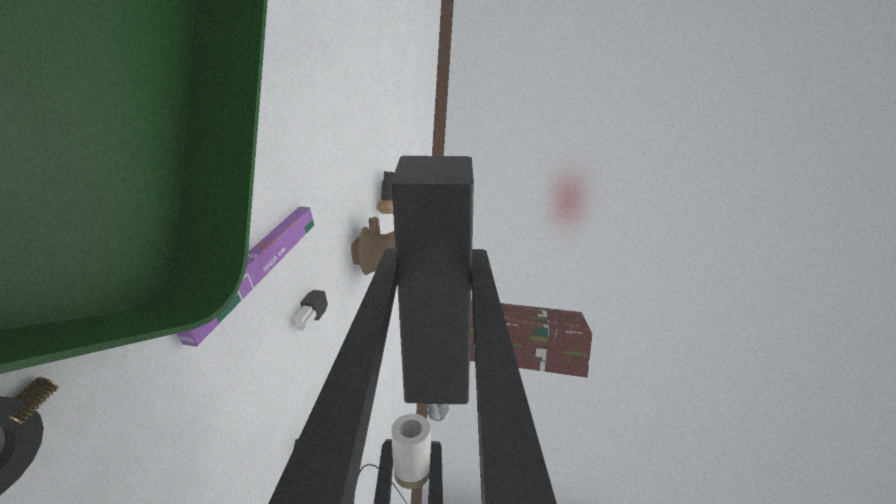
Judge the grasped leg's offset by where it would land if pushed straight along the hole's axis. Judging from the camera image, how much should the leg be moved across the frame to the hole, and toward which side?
12.6 mm toward the left
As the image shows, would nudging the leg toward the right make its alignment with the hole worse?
Yes
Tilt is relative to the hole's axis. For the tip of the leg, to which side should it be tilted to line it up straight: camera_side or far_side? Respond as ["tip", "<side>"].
["tip", "camera_side"]
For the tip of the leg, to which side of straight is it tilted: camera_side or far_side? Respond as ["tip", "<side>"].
["tip", "far_side"]
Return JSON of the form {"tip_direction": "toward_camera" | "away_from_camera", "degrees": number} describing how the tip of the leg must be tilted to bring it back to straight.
{"tip_direction": "toward_camera", "degrees": 9}
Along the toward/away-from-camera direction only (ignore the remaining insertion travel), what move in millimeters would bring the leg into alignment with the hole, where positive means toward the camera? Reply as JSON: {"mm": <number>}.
{"mm": -1.6}
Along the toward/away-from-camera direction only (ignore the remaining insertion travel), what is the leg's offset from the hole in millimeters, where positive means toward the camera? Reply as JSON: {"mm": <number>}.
{"mm": 1.6}
